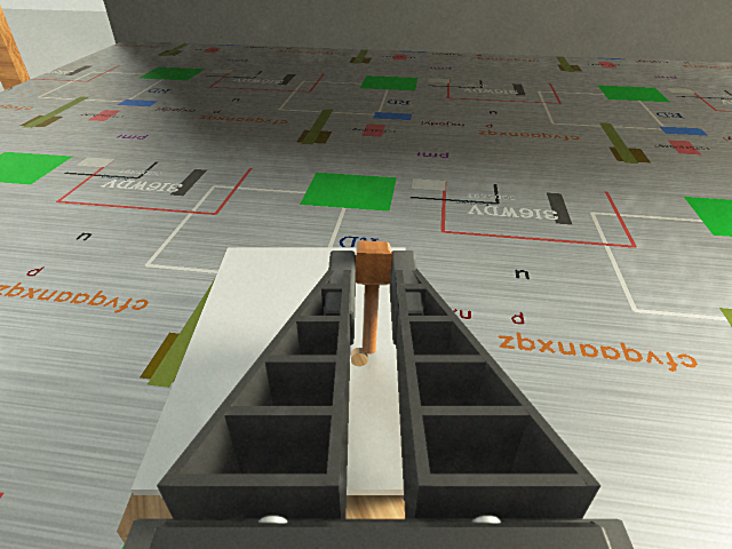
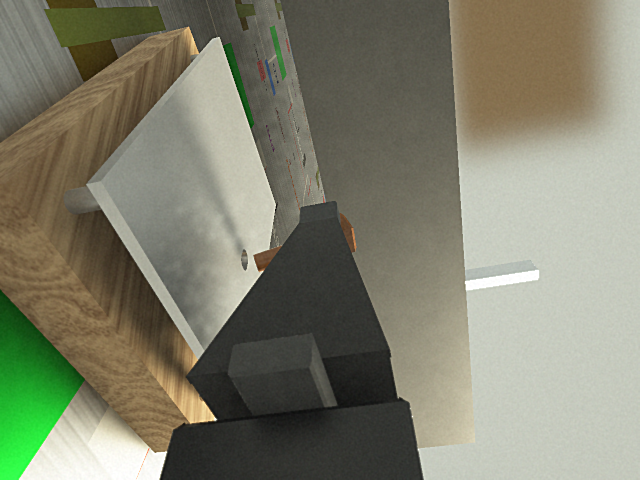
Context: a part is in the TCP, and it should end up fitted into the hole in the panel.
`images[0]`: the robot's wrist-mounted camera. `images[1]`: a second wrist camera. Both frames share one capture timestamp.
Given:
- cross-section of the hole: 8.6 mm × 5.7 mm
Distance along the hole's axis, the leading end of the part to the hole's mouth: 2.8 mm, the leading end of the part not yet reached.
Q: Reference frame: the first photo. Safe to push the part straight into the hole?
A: No. Tilt the part's tail end 2 degrees left and 18 degrees to the near side, pivoting on its tip. Shift the part 3.3 mm left and 1.0 mm to the near side. Then guide it straight in.
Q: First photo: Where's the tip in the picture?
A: [368, 348]
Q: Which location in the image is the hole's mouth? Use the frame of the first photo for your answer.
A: [359, 356]
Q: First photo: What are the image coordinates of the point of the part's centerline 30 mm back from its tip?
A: [372, 263]
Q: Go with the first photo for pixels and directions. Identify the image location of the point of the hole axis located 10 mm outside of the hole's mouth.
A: [359, 335]
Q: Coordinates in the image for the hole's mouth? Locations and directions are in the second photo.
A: [244, 259]
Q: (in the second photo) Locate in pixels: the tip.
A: [255, 263]
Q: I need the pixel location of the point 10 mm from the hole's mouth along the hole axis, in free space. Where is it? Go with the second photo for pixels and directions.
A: [272, 255]
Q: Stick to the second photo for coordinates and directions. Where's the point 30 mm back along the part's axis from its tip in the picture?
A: [335, 236]
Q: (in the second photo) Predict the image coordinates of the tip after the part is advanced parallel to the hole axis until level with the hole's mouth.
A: [248, 264]
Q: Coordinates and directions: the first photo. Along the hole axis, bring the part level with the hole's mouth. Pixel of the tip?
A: [368, 354]
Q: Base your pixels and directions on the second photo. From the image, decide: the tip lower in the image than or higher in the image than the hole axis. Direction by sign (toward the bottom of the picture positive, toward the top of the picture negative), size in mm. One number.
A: 1.9
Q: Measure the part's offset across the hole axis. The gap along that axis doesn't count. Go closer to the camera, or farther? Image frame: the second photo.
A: Closer.
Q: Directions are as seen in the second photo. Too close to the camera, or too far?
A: Too far.
